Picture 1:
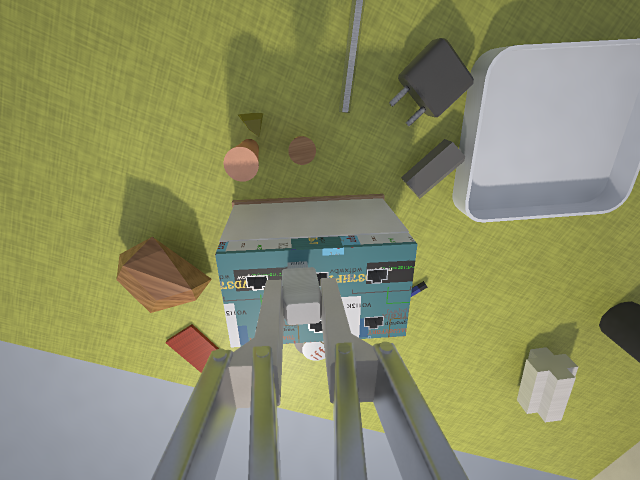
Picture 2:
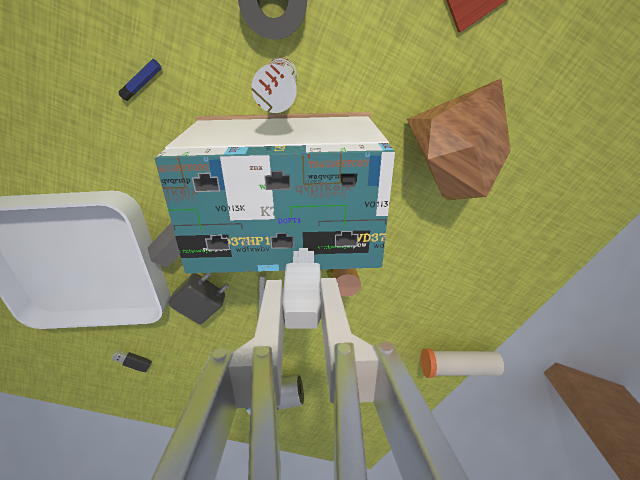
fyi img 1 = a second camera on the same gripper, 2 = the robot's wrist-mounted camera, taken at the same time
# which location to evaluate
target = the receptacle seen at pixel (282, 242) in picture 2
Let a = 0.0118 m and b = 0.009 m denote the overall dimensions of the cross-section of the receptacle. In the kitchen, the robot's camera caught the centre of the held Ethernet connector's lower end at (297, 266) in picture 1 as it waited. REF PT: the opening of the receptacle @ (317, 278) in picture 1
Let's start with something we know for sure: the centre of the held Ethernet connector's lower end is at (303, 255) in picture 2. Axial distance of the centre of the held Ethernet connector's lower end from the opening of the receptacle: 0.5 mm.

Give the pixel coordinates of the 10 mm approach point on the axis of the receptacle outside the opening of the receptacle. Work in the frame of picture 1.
(319, 287)
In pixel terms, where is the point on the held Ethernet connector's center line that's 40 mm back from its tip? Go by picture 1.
(302, 302)
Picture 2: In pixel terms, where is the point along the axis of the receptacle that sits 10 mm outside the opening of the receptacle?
(281, 251)
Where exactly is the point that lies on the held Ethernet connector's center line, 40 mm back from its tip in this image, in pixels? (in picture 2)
(301, 305)
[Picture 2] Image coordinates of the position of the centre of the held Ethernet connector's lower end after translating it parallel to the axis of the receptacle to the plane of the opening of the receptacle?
(303, 254)
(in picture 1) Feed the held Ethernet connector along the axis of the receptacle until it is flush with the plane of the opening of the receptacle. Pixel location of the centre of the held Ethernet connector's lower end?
(297, 266)
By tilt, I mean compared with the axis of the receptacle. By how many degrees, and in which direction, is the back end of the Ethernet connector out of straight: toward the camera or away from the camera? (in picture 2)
4.0°, away from the camera
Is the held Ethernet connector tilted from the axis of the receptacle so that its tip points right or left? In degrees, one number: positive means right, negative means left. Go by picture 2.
1.5
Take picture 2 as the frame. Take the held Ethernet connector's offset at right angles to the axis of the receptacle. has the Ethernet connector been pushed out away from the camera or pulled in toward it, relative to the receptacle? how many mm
pushed out away from the camera, 8.0 mm
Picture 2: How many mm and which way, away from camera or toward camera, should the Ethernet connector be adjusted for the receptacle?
8.0 mm toward the camera.
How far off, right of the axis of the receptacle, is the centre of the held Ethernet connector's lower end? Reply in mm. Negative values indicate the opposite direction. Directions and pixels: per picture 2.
12.7
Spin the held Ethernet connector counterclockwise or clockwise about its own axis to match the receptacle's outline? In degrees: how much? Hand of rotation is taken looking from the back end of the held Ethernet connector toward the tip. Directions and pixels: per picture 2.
Counterclockwise, 0.5°
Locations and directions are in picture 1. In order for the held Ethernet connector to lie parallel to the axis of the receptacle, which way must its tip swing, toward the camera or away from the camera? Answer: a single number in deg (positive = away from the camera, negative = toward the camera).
-3.8
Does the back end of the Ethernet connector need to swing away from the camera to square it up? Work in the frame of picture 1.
Yes
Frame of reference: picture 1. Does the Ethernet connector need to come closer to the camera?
No.
